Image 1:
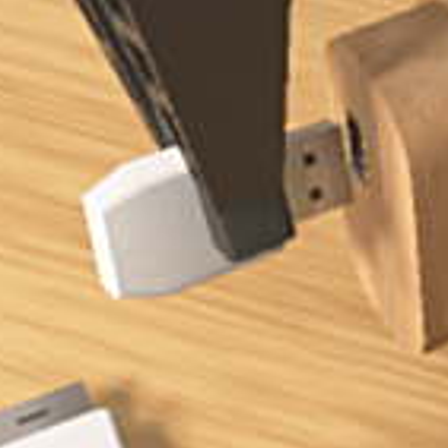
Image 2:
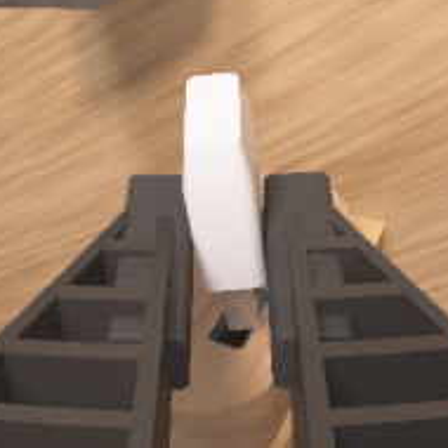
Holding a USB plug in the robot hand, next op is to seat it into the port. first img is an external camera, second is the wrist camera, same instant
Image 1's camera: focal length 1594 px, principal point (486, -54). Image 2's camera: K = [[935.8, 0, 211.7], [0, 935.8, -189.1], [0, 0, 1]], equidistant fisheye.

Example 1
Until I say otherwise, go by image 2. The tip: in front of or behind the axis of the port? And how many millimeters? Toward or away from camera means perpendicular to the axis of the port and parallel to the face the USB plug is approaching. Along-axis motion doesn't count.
0.9 mm behind

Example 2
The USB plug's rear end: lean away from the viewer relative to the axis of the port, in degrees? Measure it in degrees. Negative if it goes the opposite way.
-5

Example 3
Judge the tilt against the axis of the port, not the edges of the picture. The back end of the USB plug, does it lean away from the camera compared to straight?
No

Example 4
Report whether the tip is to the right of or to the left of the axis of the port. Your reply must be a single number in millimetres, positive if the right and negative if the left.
0.3

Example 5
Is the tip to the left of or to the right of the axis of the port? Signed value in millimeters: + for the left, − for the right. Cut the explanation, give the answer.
-0.3

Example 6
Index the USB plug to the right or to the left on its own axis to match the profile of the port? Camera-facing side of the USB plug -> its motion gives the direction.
Left

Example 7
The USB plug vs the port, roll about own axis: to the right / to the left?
Right

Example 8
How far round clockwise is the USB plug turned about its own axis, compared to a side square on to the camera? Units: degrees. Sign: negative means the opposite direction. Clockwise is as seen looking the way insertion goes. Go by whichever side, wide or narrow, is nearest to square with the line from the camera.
6
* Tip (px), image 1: (341, 160)
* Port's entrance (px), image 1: (356, 148)
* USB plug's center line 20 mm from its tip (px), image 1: (212, 206)
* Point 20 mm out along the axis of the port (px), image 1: (226, 201)
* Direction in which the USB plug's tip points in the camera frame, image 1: [0.83, -0.25, 0.49]
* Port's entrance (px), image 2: (240, 314)
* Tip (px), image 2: (243, 298)
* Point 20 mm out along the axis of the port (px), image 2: (241, 211)
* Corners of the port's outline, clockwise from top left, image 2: (240, 282), (273, 291), (240, 349), (206, 339)
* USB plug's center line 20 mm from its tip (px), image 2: (227, 202)
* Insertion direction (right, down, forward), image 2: [0.01, 0.96, 0.27]
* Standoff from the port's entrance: 2.5 mm
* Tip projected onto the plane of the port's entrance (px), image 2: (243, 310)
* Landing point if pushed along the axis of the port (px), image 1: (357, 153)
